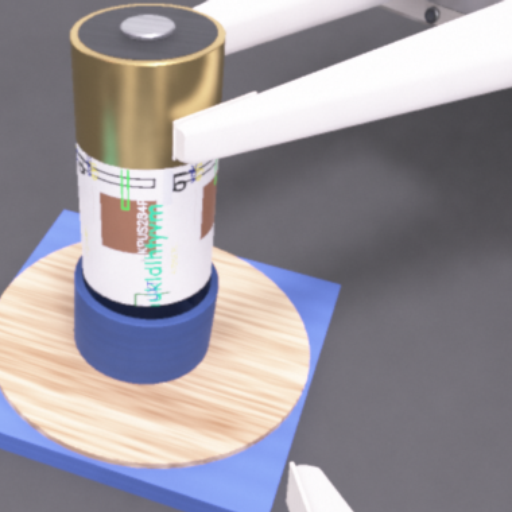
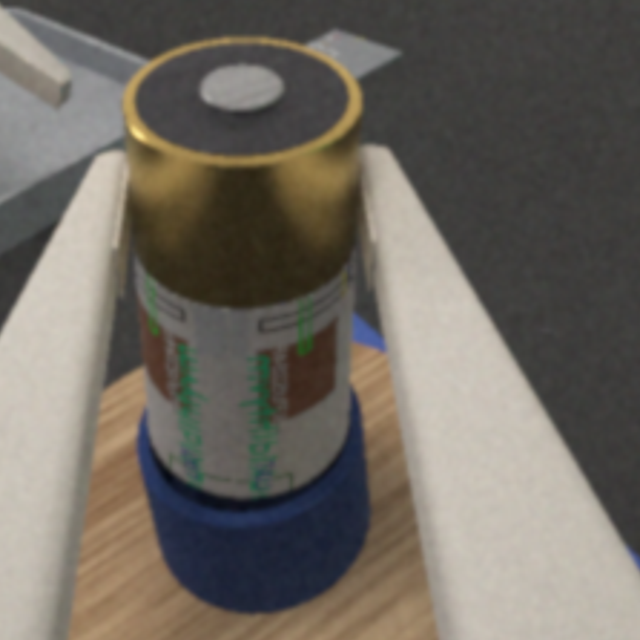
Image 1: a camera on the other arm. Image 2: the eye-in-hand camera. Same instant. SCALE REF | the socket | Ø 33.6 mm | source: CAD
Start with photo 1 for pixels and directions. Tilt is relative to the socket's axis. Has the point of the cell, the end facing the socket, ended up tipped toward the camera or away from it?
Toward the camera
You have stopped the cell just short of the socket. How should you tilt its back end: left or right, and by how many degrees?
Right, 3.9°
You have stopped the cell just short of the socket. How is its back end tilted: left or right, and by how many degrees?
Left, 3.9°
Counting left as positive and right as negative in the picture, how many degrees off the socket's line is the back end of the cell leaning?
3.9°
